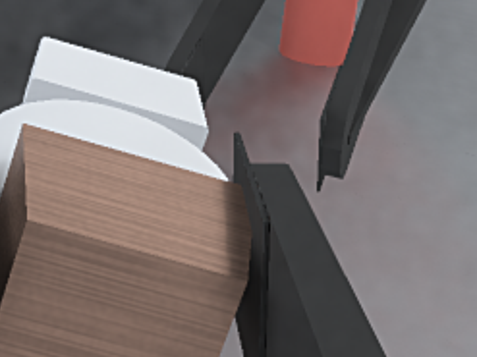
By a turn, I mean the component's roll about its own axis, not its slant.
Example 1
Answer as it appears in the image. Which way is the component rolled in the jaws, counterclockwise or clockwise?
clockwise
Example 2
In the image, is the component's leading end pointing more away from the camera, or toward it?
away
